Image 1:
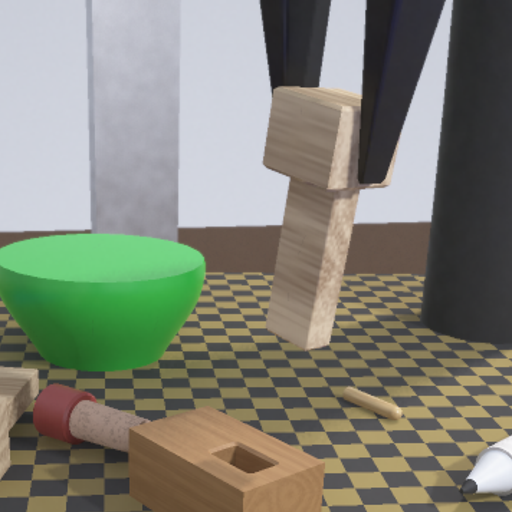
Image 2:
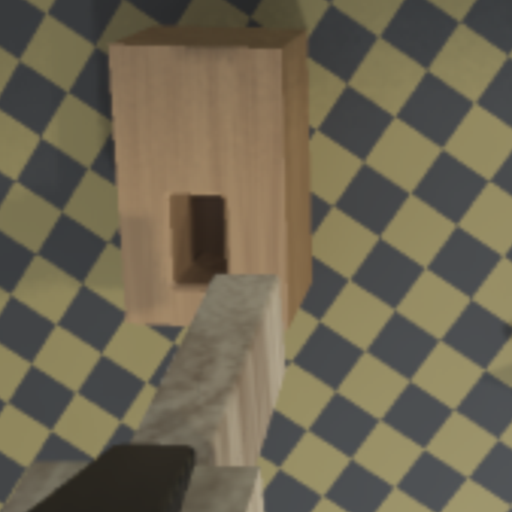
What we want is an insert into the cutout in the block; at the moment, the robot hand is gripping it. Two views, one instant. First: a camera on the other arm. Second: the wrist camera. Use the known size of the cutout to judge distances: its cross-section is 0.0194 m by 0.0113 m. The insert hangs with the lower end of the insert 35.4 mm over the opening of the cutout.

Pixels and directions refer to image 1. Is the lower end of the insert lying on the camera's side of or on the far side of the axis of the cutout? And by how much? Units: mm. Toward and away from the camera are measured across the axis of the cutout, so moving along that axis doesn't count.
14.0 mm to the far side
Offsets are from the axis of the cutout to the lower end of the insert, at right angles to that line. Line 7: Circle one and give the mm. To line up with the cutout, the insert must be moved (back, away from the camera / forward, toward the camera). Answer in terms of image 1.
Forward, toward the camera, 14.0 mm
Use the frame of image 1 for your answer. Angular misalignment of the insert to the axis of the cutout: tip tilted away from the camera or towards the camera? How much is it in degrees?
4 deg away
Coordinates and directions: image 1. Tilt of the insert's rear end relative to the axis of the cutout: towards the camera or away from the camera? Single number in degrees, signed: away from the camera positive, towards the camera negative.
-4
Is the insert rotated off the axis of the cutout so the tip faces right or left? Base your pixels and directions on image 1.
Left
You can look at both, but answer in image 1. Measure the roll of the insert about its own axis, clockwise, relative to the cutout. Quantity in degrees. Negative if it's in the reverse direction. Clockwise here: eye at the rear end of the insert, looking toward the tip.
-1
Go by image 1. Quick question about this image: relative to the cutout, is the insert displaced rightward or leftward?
It's displaced rightward.
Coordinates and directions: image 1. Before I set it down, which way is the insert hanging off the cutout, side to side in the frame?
Right
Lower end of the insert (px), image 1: [296, 338]
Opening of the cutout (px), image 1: [242, 457]
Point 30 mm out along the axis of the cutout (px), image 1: [246, 367]
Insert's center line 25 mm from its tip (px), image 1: [310, 262]
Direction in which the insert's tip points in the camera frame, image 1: [-0.15, 0.88, 0.46]
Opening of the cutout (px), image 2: [196, 242]
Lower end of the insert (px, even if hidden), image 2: [251, 321]
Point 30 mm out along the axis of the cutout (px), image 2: [144, 303]
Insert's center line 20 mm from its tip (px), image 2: [222, 394]
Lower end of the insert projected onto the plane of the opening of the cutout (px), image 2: [296, 246]
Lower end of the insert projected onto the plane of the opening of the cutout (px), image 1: [289, 441]
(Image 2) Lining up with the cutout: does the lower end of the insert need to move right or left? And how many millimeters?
20.3 mm left
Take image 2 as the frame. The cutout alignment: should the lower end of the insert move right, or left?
Left
